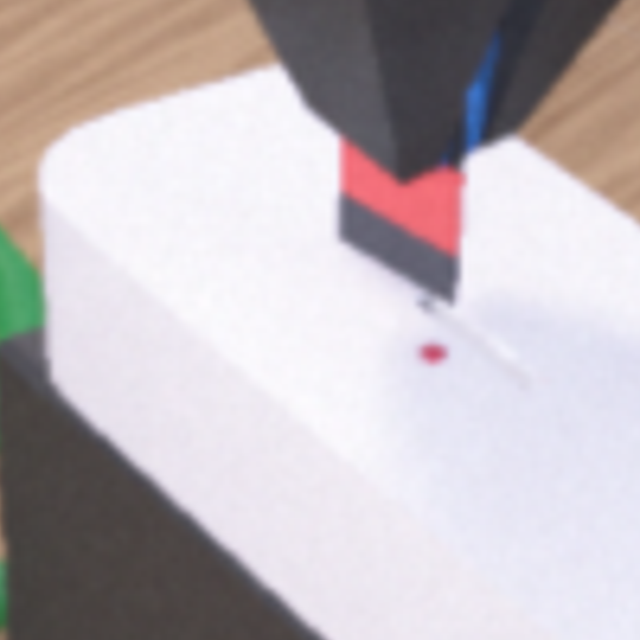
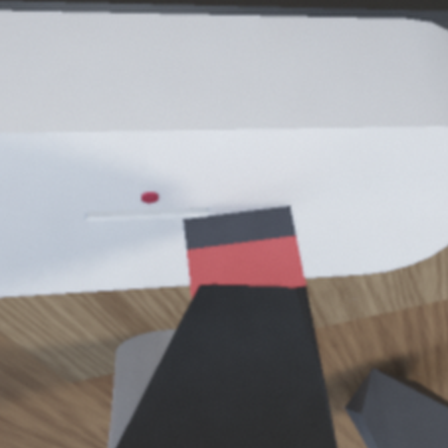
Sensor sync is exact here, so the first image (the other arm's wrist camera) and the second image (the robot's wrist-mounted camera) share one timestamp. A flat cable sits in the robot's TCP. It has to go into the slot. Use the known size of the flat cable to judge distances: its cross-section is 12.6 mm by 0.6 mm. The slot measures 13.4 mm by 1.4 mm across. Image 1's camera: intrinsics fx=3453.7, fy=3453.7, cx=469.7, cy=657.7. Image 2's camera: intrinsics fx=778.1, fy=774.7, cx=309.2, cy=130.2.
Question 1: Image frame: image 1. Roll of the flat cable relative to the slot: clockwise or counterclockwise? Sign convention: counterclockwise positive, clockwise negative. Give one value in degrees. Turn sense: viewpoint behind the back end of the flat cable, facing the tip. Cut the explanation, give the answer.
6

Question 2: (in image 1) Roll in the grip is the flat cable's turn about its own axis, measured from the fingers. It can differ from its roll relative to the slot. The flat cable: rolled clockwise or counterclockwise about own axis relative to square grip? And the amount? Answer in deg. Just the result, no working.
Clockwise, 3°

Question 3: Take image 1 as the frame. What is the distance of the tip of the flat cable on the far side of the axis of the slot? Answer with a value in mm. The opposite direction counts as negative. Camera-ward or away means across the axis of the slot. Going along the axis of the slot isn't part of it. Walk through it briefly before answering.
Image 1: tip at (395, 271), slot at (478, 339)
Image 2: tip at (237, 213), slot at (149, 214)
Let g be the gap along the axis, d the offset away from image 1's camera, and s the offset to the right in image 1
s ≈ -5.9 mm
In image 1 it looks 4.6 mm out along the axis: 0.85 g + 0.53 d + 0.01 s = 4.6
In image 2 it looks 10.0 mm across the axis (right is positive): 0.79 d - 0.62 s = 10.0
Solving: g = 0.5 mm, d = 8.0 mm
Final answer: 8.0

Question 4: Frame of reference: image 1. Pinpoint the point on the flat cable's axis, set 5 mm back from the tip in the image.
(399, 207)

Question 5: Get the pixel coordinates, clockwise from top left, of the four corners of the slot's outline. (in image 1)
(414, 299), (431, 293), (544, 381), (527, 387)

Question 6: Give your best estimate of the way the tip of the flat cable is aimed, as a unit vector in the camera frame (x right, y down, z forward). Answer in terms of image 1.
[-0.06, 0.83, 0.55]

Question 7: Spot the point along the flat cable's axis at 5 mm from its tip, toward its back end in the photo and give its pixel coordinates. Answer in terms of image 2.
(243, 252)

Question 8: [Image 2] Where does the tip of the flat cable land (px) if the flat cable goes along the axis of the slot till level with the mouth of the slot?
(237, 210)

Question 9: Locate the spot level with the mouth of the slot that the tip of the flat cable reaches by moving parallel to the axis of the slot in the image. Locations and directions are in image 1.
(395, 275)

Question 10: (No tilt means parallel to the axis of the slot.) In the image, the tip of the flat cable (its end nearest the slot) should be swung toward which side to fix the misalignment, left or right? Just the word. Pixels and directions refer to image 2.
right

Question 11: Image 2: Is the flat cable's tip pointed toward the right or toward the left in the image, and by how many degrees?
Toward the left, 2°
